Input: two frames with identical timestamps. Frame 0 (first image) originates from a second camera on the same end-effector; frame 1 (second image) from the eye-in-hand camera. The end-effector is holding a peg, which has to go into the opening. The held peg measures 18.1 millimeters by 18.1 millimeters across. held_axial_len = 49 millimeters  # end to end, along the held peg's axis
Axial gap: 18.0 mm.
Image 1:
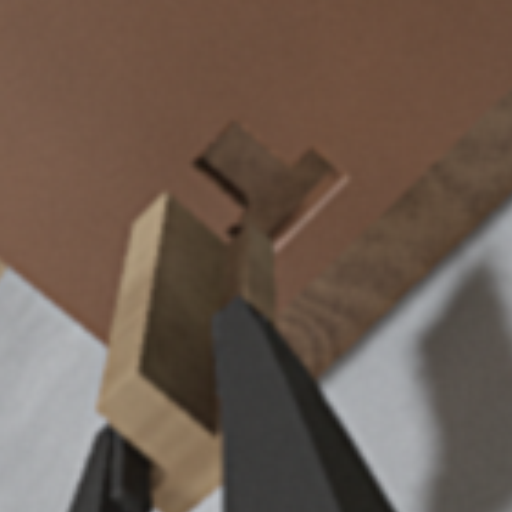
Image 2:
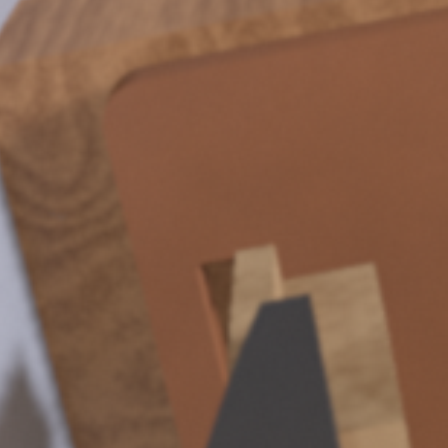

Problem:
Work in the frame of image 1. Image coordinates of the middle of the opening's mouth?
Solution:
(259, 181)

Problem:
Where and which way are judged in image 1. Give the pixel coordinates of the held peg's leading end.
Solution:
(192, 244)

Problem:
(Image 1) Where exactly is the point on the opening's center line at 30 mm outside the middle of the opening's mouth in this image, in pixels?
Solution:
(276, 259)

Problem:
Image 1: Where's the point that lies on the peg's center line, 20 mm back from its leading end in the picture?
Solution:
(185, 311)

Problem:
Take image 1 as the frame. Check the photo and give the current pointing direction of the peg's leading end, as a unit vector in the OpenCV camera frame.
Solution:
[0.08, -0.30, 0.95]

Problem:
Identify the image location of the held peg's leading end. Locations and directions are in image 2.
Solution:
(314, 301)

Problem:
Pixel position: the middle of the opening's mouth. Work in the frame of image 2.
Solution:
(281, 317)

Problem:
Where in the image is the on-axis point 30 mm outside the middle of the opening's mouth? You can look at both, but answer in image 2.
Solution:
(281, 424)

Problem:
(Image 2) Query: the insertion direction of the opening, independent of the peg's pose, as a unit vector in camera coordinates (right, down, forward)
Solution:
[0.01, -0.24, 0.97]

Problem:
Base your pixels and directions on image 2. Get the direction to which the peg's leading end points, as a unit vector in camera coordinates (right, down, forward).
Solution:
[0.00, -0.14, 0.99]

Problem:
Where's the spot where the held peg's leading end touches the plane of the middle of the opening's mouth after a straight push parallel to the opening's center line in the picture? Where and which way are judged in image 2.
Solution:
(311, 246)

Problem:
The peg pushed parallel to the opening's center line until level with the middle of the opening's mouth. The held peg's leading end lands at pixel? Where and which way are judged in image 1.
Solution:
(189, 198)

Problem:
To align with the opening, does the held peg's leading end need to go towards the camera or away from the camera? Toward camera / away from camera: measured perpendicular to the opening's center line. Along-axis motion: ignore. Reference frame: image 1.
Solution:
towards

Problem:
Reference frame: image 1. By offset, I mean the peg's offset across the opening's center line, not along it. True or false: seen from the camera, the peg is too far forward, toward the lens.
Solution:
False

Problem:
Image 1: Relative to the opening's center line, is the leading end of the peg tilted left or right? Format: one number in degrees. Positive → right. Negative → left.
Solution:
5

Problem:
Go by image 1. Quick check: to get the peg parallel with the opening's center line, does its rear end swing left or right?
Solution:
right

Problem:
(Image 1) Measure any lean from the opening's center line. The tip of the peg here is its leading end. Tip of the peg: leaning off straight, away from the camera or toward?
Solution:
Toward
